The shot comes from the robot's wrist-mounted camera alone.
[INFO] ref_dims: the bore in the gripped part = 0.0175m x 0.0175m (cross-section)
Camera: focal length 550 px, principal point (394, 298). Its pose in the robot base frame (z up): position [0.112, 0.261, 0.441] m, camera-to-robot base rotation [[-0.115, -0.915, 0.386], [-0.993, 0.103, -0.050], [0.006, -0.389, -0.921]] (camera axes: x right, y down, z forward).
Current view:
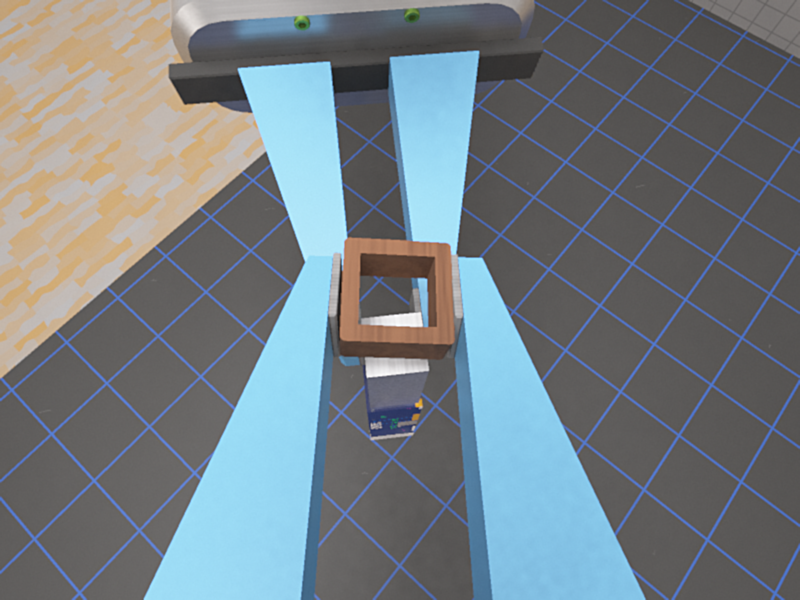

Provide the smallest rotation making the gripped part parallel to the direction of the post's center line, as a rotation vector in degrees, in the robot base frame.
[-5, 0, 0]

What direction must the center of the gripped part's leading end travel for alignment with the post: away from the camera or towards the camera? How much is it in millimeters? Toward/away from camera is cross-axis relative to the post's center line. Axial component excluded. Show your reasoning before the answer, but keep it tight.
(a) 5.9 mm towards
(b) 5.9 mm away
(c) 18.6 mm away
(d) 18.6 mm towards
Leading end at (392, 309), post at (394, 344)
Gap along the axis ≈ 10.0 mm
Pushed straight on, it lands at (391, 322)
Its miss has a component of 21.3 px away from the camera
Scale that way ≈ 3.64 px/mm
Offset = 21.3 / 3.64 = 5.9 mm
Answer: a

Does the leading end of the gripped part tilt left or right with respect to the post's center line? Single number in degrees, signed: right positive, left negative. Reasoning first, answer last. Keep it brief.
Leading end at (392, 309)
10 mm back along its center line: (396, 293)
If it were straight, that would be at (393, 294)
The difference has a component of 3.4 px right
At about 4.35 px/mm, that's 3.4 / 4.35 = 0.8 mm
Its tail end leans asin(0.8 / 10) = 5° that way, so its leading end points left
Answer: -5

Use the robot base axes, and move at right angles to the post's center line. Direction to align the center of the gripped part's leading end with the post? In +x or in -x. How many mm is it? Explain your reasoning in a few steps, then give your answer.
Move right ≈ 1.0 mm, along [-0.17, -0.99, -0.01]
Move away from the camera ≈ -5.8 mm, along [0.99, -0.17, 0.02]
x: 1.0 × -0.17 + -5.8 × 0.99 = -5.9 mm
Answer: -x, 5.9 mm

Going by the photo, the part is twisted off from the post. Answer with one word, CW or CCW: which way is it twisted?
CW

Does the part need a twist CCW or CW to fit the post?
It needs a 7° twist CCW.

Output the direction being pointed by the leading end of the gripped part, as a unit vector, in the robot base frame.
[0.02, 0.09, -1.00]
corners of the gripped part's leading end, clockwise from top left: (343, 261), (441, 265), (444, 360), (339, 357)
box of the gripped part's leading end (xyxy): [339, 261, 444, 360]
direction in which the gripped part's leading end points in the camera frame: [-0.10, 0.38, 0.92]
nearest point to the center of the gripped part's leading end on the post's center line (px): (395, 332)
